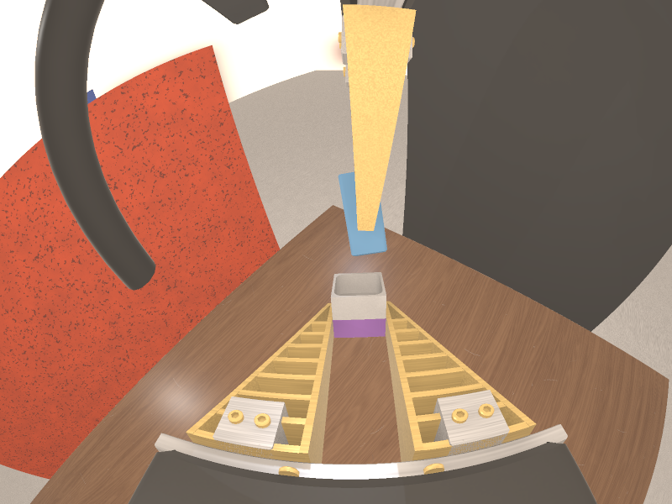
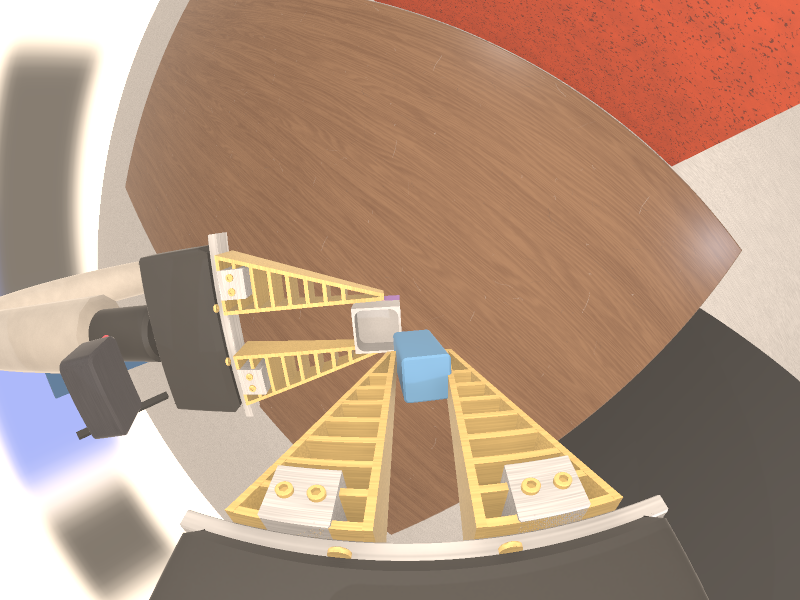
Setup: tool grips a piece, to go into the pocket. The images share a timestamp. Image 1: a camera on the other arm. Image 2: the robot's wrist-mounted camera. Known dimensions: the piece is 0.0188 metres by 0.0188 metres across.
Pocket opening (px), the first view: [358, 283]
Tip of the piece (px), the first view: [368, 249]
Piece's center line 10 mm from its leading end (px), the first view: [366, 232]
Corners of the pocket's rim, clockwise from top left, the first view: [336, 274], [379, 273], [383, 294], [333, 296]
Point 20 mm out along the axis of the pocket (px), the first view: [356, 246]
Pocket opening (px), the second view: [377, 330]
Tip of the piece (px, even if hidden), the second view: [412, 348]
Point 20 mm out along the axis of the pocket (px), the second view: [375, 345]
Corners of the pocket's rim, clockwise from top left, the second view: [353, 311], [397, 308], [400, 349], [357, 351]
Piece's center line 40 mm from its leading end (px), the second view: [426, 377]
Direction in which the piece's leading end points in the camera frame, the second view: [-0.11, -0.13, 0.98]
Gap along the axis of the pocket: 11.3 mm
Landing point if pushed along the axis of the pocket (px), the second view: [411, 340]
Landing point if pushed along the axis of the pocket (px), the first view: [369, 268]
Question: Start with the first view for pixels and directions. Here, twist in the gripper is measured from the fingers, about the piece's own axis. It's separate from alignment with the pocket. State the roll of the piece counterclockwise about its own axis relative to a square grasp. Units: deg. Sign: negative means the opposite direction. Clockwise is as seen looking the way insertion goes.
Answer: 1
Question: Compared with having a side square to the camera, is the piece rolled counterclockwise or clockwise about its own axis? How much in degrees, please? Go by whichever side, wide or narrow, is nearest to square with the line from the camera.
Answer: 0 deg
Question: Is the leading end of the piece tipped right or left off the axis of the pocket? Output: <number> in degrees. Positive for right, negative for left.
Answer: 7
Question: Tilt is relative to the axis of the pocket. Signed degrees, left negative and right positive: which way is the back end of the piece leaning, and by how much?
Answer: -7°
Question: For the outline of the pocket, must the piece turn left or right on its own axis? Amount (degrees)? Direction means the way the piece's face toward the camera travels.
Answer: 0 deg
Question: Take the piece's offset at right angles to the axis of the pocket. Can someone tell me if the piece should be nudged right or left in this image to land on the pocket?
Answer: It should be nudged left.
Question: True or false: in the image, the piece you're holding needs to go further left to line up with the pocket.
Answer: True
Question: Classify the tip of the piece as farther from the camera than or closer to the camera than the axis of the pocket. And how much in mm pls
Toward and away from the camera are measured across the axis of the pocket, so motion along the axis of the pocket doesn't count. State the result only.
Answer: Farther, 18.0 mm
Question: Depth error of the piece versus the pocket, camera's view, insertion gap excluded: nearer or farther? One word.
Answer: farther
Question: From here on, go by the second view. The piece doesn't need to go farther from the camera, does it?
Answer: No, it doesn't.
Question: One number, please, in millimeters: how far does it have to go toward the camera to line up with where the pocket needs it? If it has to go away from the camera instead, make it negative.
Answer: +5.5 mm
